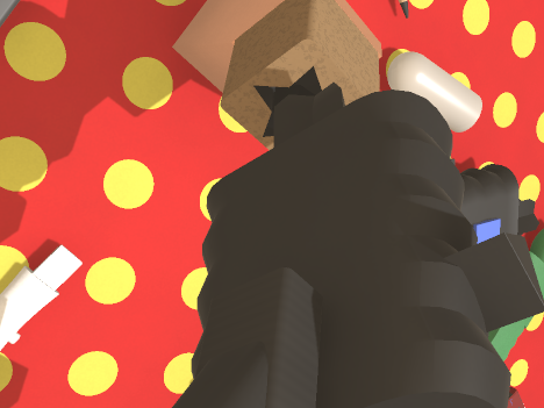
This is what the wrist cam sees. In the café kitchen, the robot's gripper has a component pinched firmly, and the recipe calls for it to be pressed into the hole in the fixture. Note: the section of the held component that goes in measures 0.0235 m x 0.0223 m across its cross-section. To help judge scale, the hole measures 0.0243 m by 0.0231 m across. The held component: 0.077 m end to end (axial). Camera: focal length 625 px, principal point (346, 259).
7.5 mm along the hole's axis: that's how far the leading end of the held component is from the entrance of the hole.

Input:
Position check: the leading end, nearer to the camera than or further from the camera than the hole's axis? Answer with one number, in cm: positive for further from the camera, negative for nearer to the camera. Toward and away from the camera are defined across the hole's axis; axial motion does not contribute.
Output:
-0.59
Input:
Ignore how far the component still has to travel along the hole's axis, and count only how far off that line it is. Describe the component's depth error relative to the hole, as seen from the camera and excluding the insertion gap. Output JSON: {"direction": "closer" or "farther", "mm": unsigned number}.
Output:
{"direction": "closer", "mm": 5.9}
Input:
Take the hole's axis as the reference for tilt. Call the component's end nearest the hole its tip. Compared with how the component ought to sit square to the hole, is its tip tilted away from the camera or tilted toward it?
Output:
Toward it
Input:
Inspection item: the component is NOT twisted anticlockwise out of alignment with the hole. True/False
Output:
True
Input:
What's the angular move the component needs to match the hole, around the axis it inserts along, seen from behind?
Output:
4 degrees counterclockwise
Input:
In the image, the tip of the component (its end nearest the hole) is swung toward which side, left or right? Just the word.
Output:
left
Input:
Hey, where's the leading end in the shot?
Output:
(321, 112)
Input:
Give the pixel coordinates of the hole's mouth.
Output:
(301, 111)
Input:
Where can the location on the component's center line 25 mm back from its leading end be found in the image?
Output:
(326, 194)
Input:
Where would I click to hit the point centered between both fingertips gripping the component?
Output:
(336, 353)
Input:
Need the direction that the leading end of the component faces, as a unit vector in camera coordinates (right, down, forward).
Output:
[-0.06, -0.80, 0.60]
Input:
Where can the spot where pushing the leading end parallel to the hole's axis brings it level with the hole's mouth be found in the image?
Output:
(322, 92)
